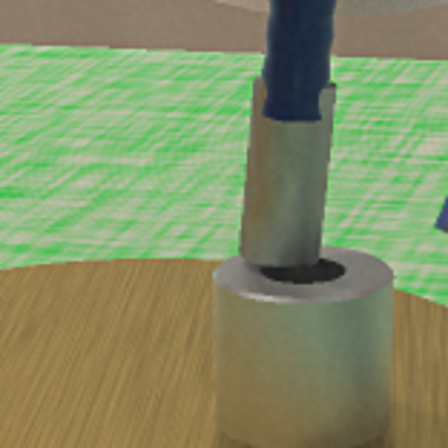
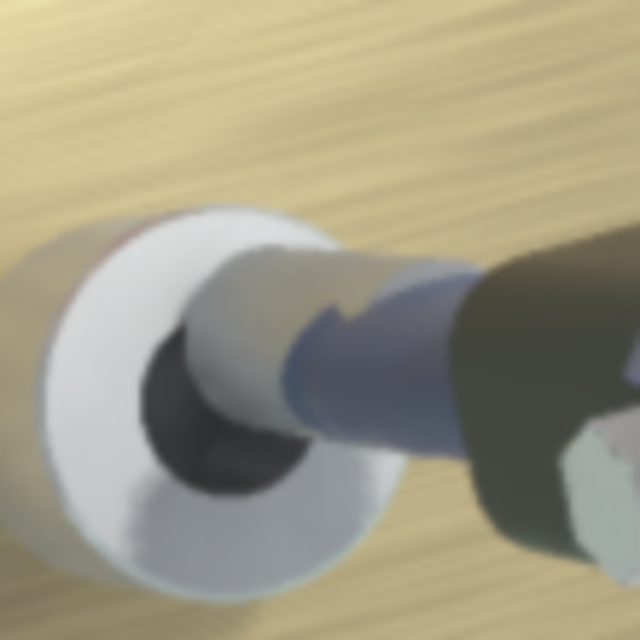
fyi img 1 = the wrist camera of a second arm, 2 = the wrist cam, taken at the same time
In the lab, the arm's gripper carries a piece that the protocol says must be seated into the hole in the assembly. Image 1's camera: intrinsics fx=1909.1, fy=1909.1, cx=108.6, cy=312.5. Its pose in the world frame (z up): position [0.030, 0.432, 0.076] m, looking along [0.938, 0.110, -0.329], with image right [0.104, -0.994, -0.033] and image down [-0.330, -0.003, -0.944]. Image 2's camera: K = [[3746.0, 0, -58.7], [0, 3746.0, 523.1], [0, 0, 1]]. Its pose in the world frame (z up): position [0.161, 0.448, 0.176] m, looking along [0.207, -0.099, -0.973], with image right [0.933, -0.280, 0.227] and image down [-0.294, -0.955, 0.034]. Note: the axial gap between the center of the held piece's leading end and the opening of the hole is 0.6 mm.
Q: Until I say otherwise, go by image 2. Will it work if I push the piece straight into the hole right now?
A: No. Swing the piece's back end 4.0° toward the top of the picture and 5.3° nearer to the camera, pivoting on its leading end. Move the piece 2.9 mm toward the bottom of the picture and 1.5 mm nearer to the camera. Then guide it straight in.
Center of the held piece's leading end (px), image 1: (278, 257)
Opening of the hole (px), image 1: (303, 270)
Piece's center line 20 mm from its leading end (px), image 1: (297, 57)
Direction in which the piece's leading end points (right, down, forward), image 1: [-0.07, 0.96, 0.27]
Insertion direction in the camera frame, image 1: [0.03, 0.94, 0.33]
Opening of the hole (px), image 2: (230, 402)
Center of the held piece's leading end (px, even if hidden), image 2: (266, 336)
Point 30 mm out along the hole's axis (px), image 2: (478, 405)
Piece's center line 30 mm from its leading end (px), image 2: (592, 380)
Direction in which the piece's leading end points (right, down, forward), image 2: [-0.32, -0.10, 0.94]
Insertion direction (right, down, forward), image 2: [-0.23, -0.03, 0.97]
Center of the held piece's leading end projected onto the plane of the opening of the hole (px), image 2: (261, 336)
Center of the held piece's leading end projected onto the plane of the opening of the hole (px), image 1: (278, 263)
